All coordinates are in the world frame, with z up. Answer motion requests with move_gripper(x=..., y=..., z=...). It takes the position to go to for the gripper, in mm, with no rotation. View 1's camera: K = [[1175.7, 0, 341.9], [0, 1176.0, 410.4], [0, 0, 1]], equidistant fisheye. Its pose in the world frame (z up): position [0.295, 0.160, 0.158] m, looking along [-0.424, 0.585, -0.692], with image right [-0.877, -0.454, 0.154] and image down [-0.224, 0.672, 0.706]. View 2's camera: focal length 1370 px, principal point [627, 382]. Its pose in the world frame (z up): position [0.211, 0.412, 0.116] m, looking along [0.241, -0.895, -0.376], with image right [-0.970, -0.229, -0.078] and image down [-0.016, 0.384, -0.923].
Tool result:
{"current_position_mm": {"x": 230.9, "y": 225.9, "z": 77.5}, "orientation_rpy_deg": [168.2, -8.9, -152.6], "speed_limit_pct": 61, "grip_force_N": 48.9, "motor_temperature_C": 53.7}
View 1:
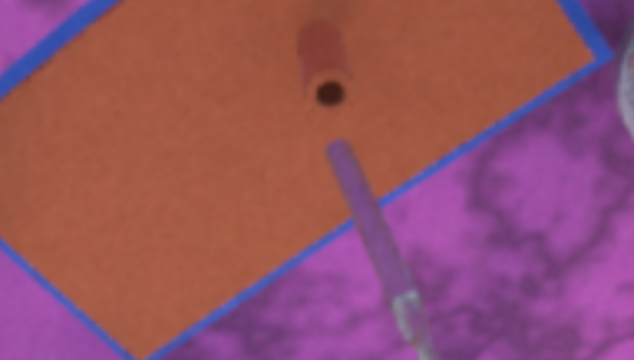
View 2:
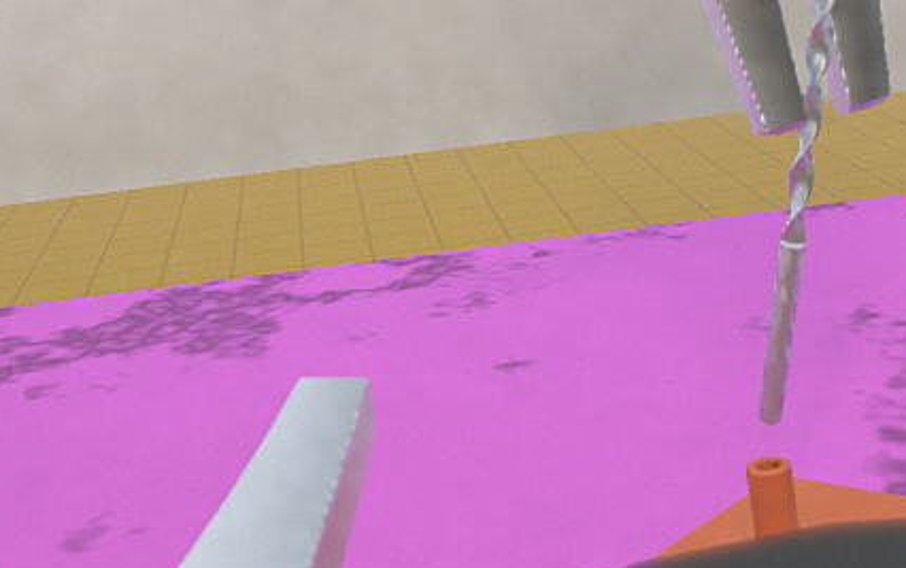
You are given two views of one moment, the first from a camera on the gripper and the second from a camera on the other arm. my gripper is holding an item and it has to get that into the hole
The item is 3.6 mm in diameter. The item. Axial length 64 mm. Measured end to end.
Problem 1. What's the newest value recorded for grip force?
48.9 N
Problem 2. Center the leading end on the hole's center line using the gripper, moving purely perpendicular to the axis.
move_gripper(x=232.6, y=222.7, z=77.2)
